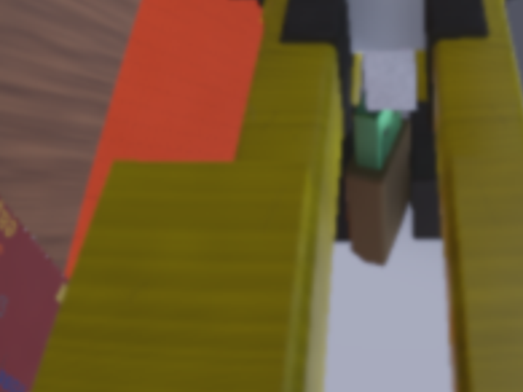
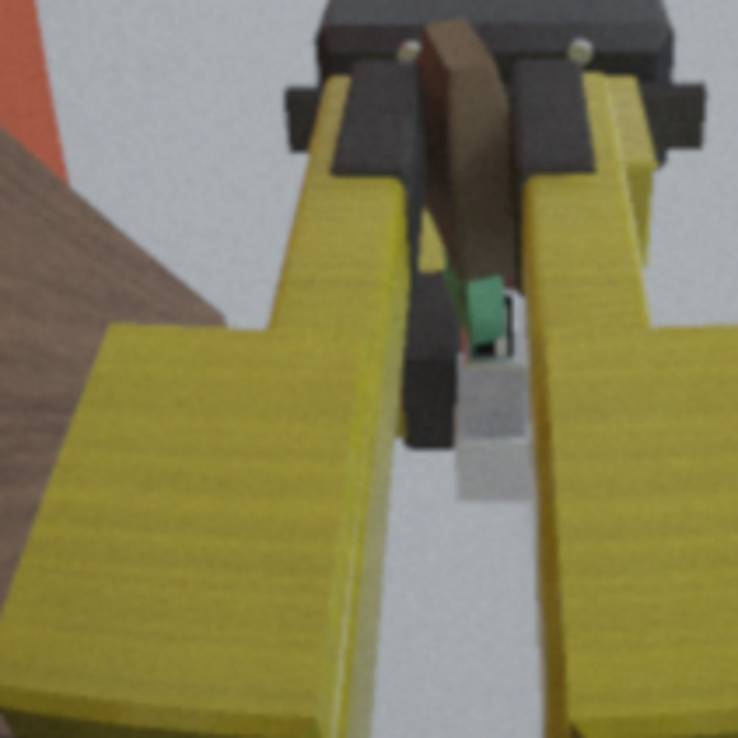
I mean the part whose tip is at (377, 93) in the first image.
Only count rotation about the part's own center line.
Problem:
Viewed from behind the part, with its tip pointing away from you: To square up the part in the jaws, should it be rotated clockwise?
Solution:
Yes
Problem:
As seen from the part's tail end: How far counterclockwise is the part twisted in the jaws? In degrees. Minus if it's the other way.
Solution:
17
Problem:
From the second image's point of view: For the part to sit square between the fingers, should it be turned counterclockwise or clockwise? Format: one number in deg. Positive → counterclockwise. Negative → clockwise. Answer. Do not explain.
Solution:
-17
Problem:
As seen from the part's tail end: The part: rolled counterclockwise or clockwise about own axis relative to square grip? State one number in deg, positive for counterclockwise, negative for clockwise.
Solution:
17
